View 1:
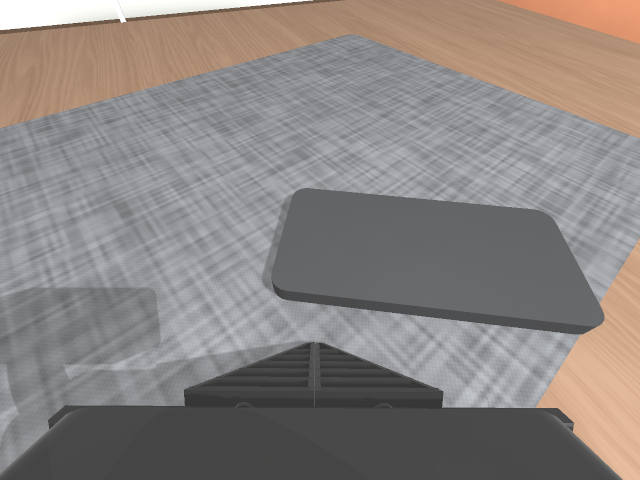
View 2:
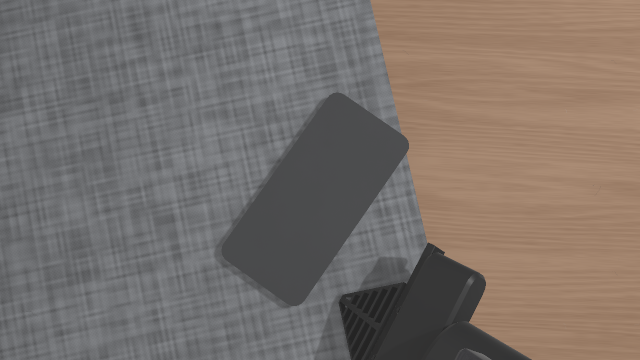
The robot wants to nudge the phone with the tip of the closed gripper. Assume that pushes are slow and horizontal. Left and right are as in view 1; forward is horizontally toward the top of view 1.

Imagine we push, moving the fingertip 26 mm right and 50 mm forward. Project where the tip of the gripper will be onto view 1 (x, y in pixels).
[365, 253]

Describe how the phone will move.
It slides, and turns clockwise by about 15° (seen from above).
